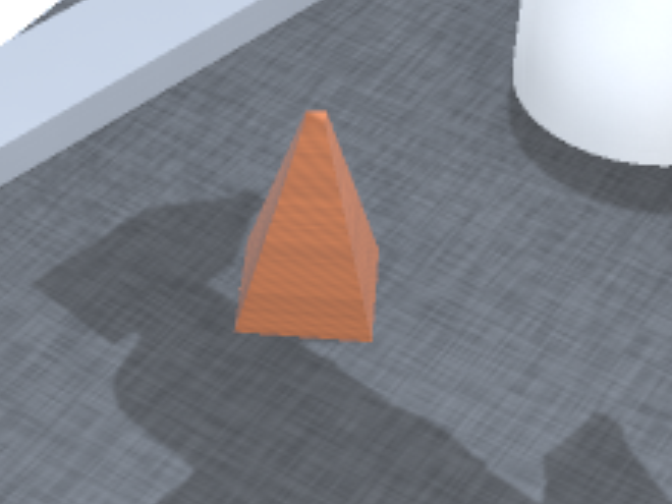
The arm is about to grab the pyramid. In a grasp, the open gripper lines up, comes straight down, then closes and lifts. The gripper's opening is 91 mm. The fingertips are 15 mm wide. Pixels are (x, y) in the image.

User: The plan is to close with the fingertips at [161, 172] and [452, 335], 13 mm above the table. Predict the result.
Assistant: It's held firmly, and lifts cleanly.
